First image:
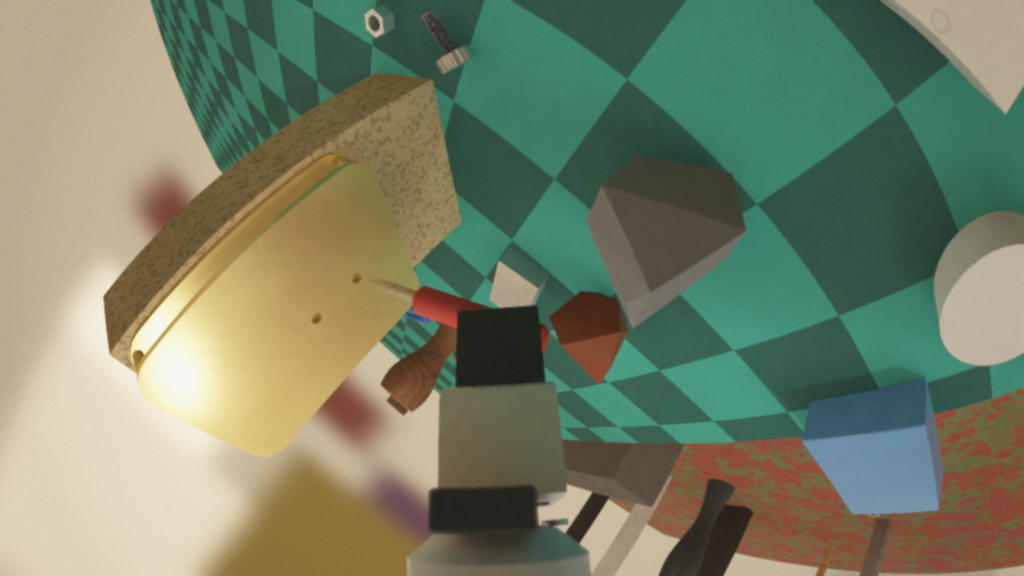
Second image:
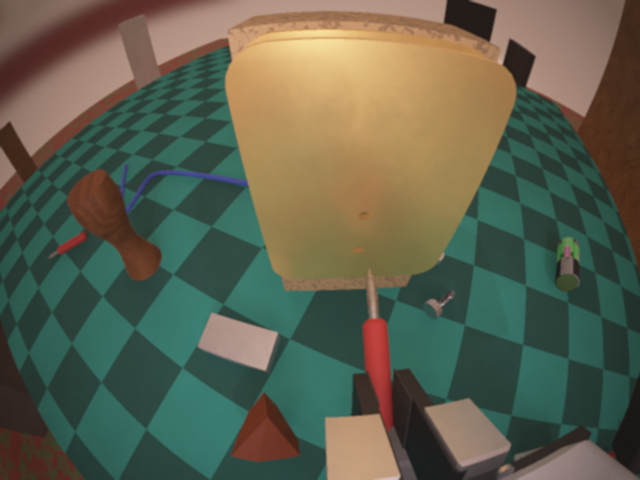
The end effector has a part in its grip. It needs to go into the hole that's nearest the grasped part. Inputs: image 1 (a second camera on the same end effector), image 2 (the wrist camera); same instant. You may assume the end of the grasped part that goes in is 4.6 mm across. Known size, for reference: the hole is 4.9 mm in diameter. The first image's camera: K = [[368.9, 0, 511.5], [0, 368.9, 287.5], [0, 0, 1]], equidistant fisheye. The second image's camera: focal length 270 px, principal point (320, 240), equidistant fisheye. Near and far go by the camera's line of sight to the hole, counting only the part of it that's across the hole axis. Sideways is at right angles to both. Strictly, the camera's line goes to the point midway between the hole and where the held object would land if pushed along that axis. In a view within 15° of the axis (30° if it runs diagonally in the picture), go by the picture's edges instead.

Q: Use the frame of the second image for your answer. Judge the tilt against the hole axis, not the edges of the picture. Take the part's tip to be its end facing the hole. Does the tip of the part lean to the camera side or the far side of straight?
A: It leans to the camera side, by 12°.
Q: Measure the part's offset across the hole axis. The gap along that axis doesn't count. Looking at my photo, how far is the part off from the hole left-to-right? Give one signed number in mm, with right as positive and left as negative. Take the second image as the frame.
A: +3.8 mm
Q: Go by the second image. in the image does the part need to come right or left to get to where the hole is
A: left
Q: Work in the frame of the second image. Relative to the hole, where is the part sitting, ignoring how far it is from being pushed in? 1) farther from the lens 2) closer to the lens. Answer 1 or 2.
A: 1
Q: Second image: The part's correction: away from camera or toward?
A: Toward the camera.
